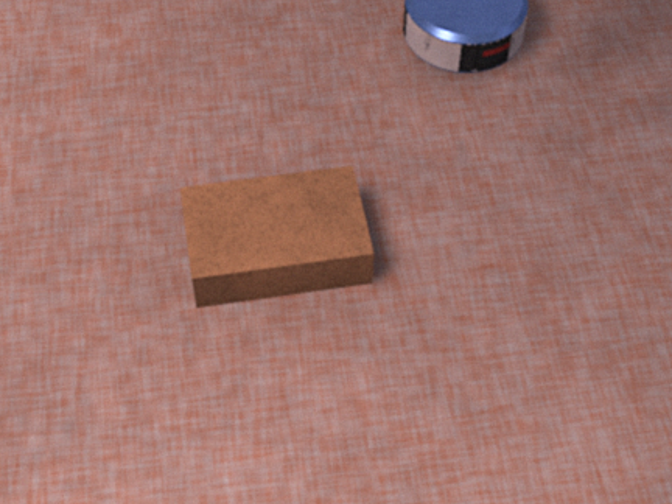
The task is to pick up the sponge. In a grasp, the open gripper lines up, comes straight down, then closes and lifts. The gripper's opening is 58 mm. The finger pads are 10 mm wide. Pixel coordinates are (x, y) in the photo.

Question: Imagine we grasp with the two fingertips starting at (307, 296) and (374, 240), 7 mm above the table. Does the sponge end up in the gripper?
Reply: No
